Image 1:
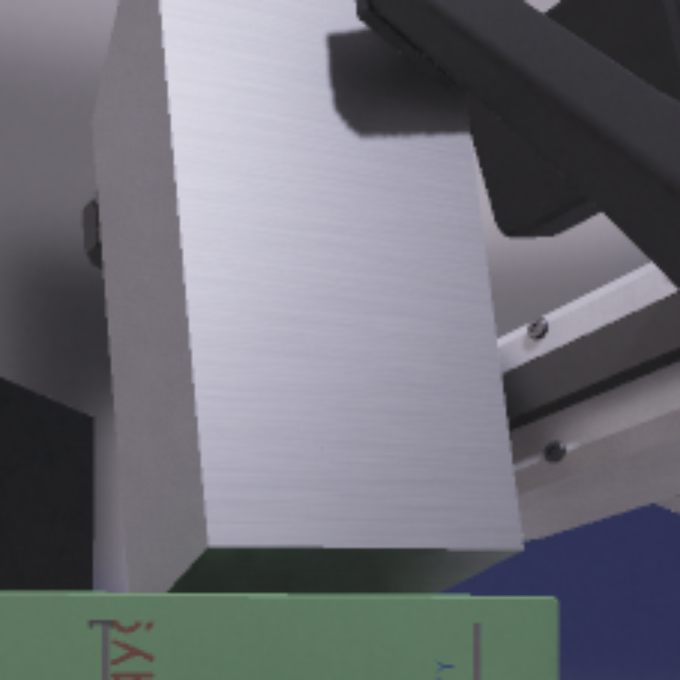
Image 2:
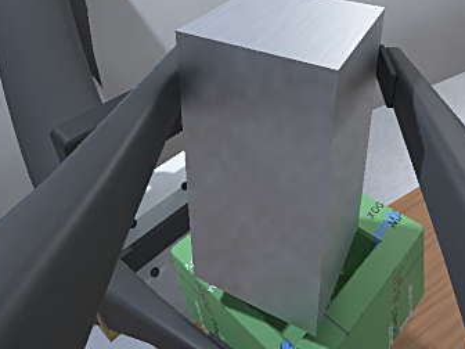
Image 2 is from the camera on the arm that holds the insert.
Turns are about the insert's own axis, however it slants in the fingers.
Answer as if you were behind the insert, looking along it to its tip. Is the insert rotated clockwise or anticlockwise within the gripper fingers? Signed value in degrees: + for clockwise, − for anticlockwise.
24.2

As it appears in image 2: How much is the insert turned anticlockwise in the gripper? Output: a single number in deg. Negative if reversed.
-24.2

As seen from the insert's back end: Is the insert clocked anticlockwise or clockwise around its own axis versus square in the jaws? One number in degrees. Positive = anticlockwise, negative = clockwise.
-24.2
